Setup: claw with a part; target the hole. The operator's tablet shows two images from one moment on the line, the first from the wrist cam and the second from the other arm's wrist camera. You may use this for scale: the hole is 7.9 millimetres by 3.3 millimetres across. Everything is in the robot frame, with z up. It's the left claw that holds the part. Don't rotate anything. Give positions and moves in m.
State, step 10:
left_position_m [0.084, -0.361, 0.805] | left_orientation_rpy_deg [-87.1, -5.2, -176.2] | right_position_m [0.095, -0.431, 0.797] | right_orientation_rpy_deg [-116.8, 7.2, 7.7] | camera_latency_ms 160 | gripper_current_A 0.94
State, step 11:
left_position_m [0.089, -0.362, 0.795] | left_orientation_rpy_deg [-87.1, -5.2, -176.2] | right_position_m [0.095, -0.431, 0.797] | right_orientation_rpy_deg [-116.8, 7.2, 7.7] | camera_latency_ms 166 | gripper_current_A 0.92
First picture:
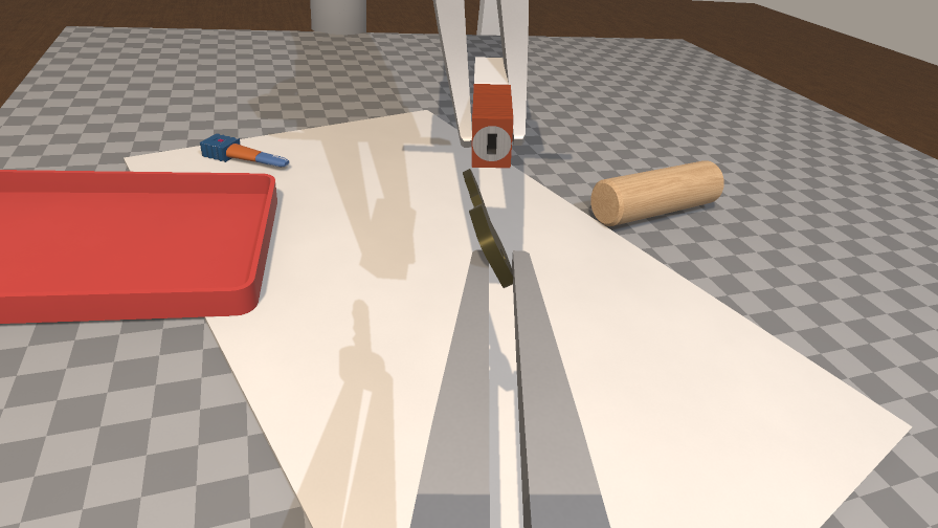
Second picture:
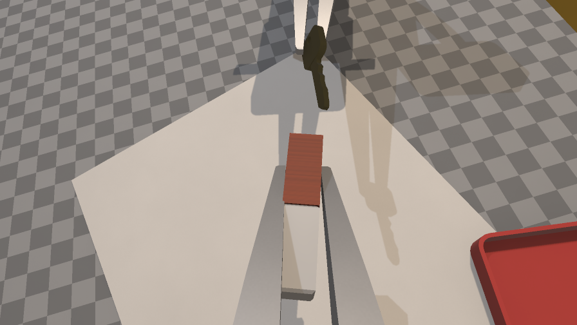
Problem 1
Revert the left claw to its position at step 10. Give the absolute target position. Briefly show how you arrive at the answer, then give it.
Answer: Now at [0.089, -0.362, 0.795]
Move by [-0.005, 0.001, 0.010]
x: 0.089 - 0.005 = 0.084
y: -0.362 + 0.001 = -0.361
z: 0.795 + 0.010 = 0.805
Answer: [0.084, -0.361, 0.805]
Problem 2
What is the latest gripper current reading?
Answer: 0.92 A
